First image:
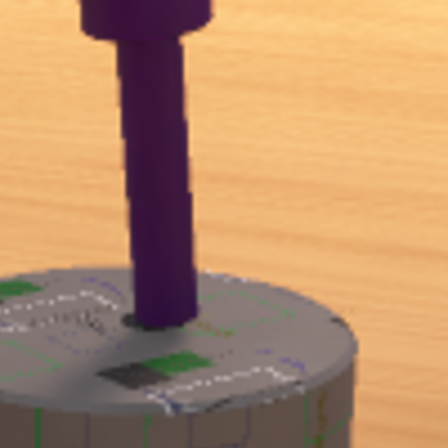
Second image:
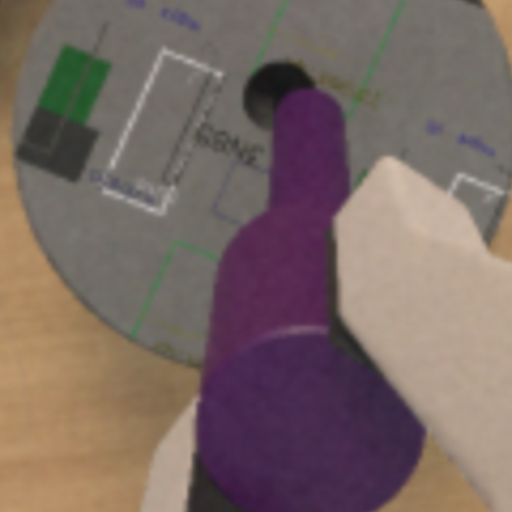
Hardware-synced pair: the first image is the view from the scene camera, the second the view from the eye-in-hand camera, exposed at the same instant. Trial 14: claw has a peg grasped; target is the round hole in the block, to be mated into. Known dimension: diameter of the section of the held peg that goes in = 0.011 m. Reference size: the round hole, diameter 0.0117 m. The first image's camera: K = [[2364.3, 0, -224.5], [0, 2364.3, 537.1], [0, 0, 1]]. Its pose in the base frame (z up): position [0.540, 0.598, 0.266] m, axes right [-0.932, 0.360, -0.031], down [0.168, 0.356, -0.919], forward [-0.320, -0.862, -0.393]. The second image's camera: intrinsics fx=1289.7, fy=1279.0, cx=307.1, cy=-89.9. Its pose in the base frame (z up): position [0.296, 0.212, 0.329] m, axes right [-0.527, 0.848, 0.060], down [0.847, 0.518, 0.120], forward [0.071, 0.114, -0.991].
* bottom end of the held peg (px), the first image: (166,314)
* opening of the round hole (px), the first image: (153,320)
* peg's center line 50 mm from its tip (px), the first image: (147,32)
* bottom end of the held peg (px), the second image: (309,122)
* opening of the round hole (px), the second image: (280,97)
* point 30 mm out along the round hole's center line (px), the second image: (289,157)
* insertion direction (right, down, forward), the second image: [-0.06, -0.12, 0.99]
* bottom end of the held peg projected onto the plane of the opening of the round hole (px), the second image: (308,117)
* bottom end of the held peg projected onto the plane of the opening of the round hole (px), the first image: (166,329)
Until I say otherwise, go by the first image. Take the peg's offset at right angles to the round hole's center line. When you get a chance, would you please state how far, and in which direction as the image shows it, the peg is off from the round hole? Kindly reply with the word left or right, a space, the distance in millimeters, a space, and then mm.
right 2.3 mm
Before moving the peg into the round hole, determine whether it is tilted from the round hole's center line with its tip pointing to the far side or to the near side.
far side
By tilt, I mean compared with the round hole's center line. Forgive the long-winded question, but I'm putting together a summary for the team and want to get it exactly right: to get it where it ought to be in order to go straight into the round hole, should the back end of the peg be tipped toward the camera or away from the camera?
Away
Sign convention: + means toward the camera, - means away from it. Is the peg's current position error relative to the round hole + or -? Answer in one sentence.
The error is +.
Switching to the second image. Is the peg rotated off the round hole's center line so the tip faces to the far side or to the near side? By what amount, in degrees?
near side, 4.5 degrees
